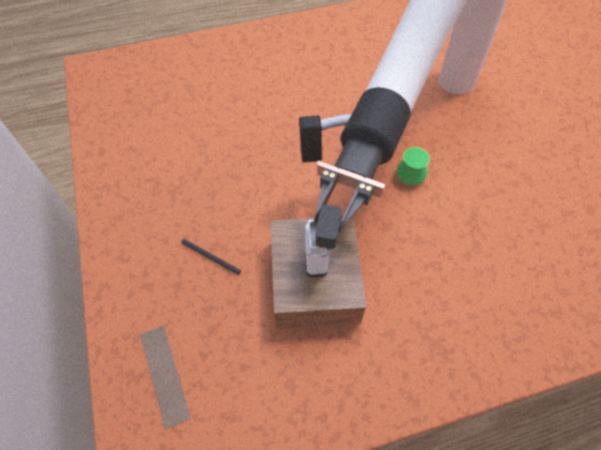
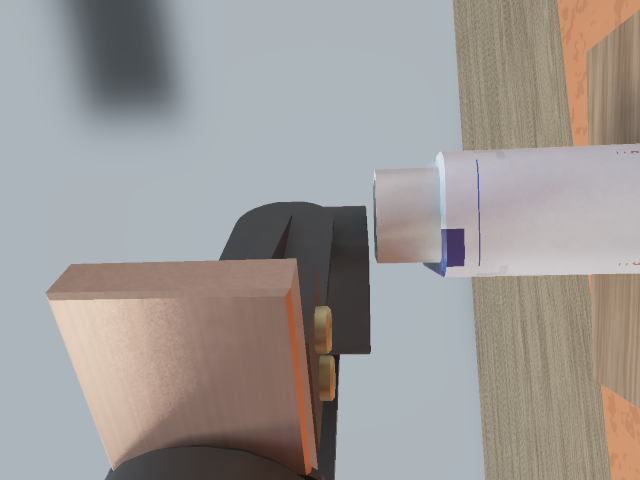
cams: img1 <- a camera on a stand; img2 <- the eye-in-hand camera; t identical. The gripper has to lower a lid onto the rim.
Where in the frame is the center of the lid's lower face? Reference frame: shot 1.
(328, 232)
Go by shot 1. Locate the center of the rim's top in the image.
(317, 233)
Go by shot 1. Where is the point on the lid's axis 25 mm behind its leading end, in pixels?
(329, 221)
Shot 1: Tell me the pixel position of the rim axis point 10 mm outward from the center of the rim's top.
(317, 229)
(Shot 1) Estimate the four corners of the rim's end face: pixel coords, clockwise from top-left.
(307, 220), (324, 219), (327, 247), (310, 248)
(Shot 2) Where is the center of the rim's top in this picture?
(374, 218)
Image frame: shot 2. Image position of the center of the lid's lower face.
(368, 271)
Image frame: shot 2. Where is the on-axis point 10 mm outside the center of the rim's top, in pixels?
(334, 219)
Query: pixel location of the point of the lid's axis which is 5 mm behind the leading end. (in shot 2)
(347, 272)
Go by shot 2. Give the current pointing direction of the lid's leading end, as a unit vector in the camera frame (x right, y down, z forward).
[1.00, -0.02, -0.08]
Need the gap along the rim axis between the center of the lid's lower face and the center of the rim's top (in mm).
2 mm
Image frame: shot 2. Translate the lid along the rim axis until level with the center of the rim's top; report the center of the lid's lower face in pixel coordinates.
(376, 271)
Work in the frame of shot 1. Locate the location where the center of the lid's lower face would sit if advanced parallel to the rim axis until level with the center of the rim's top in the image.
(328, 233)
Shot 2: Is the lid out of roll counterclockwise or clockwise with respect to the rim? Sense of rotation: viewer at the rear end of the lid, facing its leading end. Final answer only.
clockwise
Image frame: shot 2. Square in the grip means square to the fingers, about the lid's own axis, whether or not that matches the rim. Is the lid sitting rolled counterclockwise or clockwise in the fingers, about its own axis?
counterclockwise
